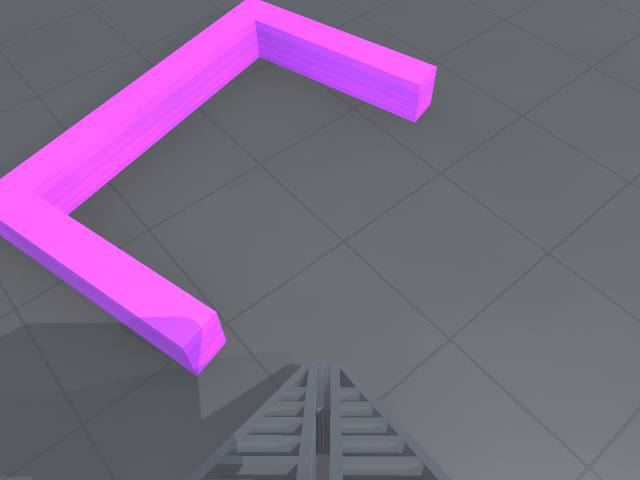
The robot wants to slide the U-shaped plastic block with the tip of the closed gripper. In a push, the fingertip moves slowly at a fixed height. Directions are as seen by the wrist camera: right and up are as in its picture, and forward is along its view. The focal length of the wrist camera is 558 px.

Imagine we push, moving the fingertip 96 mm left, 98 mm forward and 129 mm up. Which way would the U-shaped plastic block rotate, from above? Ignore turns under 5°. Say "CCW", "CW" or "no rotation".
CW
